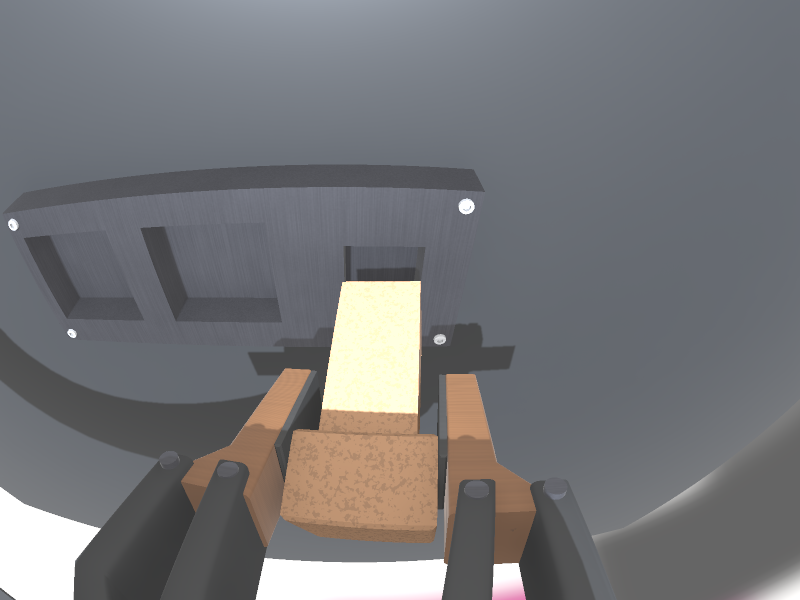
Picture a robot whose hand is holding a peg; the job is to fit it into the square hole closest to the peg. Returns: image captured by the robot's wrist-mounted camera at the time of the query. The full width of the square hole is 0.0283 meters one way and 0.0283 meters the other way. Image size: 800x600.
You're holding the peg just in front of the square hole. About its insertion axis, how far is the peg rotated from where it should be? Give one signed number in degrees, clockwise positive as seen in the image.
-7°
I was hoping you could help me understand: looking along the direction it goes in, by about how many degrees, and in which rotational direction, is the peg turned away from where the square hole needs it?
7° counterclockwise
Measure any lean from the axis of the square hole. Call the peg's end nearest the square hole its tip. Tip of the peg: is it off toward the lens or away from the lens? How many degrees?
Toward the lens, 7°
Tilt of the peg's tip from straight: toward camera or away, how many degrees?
Toward, 7°
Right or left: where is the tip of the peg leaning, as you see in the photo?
right
